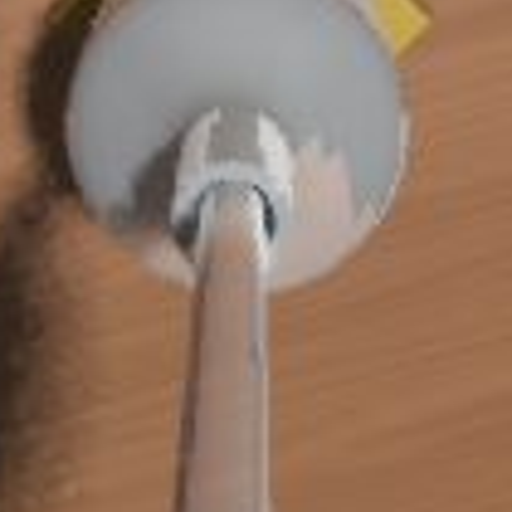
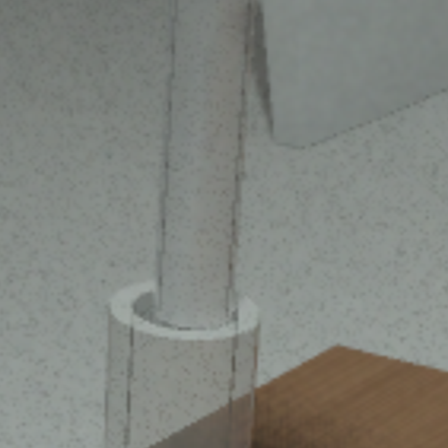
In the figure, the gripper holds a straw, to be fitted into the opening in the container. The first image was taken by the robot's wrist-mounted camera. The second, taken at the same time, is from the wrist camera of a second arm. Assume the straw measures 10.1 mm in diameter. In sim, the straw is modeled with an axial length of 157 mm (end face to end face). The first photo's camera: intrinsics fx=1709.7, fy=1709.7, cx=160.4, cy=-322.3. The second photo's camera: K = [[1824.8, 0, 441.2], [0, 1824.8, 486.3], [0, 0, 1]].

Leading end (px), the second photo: (192, 312)
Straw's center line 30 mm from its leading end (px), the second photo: (207, 84)
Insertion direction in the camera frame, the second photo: [-0.12, 0.88, 0.46]
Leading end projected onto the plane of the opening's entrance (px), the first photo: (232, 211)
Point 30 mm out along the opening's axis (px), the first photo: (229, 294)
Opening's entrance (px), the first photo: (232, 222)
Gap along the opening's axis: 0 mm
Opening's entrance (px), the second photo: (185, 309)
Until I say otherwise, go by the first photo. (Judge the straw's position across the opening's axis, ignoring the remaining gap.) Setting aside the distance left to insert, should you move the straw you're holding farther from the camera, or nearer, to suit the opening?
Farther
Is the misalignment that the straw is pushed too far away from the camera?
No
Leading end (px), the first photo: (232, 212)
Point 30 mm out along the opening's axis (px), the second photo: (199, 81)
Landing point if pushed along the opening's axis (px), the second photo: (192, 313)
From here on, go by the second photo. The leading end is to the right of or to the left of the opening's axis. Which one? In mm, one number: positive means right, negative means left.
+1
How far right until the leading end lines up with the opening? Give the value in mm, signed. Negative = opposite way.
-1
